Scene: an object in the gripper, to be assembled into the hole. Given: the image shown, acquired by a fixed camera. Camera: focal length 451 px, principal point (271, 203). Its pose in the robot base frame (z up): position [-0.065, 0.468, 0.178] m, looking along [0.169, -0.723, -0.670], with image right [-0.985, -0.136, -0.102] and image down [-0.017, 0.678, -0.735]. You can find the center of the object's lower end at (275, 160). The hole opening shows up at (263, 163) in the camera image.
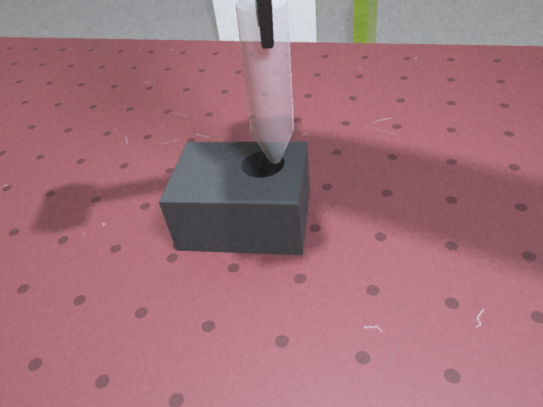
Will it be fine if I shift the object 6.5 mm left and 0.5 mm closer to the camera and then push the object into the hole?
Yes. It's already straight, so go ahead.
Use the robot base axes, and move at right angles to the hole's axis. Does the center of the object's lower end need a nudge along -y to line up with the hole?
No
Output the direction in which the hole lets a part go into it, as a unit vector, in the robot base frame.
[0.00, 0.00, -1.00]
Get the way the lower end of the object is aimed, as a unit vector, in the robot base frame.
[0.02, 0.03, -1.00]
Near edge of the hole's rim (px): (264, 177)
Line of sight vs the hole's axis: 53.1°
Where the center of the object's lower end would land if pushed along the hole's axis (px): (275, 161)
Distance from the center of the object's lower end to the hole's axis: 6.5 mm
